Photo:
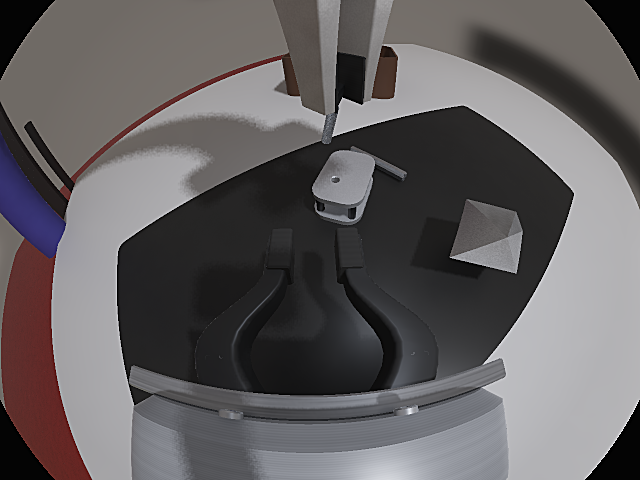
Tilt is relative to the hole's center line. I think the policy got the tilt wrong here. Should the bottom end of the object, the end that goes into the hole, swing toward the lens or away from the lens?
toward
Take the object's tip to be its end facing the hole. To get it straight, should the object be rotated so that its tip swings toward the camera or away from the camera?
Toward the camera
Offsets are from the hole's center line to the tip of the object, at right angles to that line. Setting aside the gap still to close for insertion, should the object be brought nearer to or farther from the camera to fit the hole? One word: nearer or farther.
farther
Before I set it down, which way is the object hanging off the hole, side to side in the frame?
Left
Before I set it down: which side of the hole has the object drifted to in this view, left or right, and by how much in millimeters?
Left, 4 millimeters
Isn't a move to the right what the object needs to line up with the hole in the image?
Yes
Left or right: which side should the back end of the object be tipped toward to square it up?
Left
